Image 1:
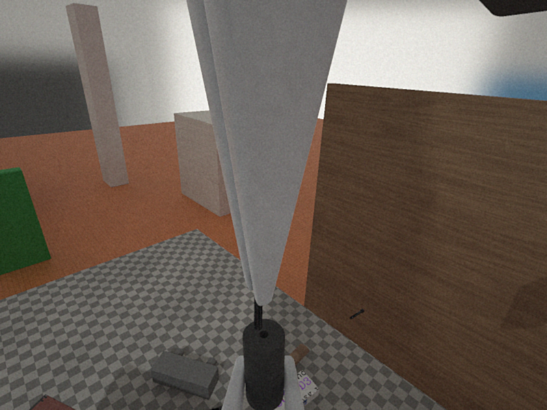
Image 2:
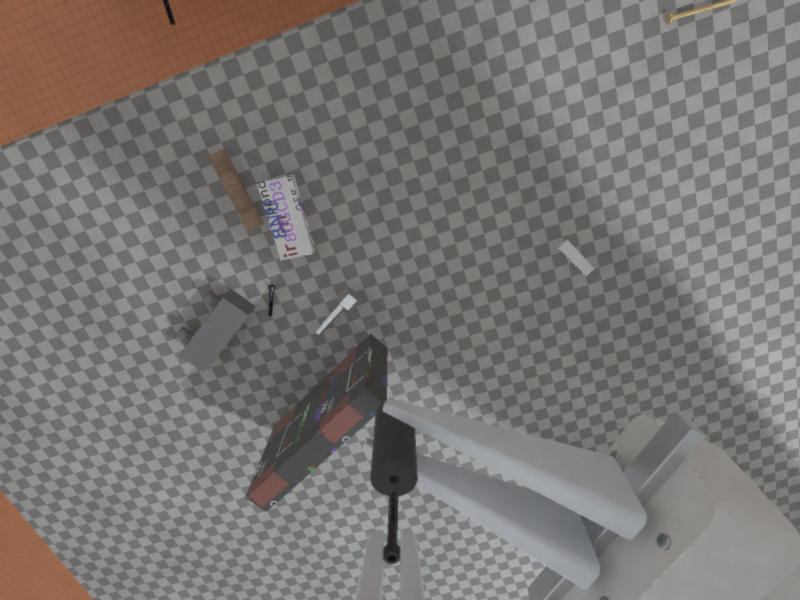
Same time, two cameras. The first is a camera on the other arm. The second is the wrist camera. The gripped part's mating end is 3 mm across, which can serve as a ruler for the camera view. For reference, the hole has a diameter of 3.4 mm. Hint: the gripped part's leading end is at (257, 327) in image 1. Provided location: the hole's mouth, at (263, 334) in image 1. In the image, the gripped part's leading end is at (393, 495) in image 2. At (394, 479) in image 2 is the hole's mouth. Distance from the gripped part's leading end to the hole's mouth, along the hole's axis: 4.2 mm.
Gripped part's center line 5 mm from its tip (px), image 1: (258, 316)
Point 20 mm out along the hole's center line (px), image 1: (262, 290)
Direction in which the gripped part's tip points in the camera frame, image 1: [-0.03, 0.92, 0.40]
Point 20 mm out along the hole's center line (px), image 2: (393, 534)
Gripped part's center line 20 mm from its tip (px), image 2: (391, 550)
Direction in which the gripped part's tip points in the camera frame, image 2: [0.01, -0.34, 0.94]
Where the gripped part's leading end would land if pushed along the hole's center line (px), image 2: (393, 484)
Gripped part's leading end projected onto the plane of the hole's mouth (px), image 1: (258, 336)

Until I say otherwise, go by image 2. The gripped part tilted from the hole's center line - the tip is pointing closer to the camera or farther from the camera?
Farther

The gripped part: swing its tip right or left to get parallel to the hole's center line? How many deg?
Left, 1 degree

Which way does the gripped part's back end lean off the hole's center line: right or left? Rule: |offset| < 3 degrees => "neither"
neither

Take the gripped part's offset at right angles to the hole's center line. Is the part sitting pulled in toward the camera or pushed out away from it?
Pushed out away from the camera, 2.1 mm.

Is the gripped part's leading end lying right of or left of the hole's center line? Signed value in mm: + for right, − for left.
0.0
